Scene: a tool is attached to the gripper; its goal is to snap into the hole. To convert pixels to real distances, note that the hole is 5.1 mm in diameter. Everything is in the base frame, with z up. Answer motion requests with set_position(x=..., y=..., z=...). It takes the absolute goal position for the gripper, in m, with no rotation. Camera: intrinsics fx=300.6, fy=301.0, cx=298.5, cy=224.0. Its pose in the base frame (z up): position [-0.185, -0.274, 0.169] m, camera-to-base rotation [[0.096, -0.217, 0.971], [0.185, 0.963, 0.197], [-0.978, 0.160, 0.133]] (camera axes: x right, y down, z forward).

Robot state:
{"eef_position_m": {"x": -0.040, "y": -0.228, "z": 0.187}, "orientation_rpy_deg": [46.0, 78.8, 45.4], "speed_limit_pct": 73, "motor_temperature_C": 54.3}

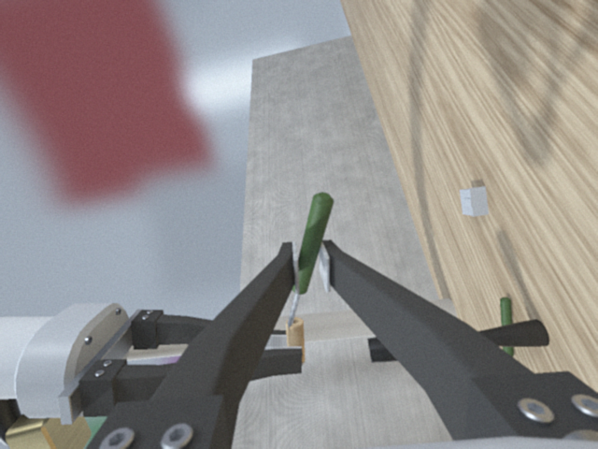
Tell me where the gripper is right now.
{"x": -0.040, "y": -0.228, "z": 0.187}
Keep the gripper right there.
set_position(x=-0.040, y=-0.228, z=0.187)
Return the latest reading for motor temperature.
54.3 C
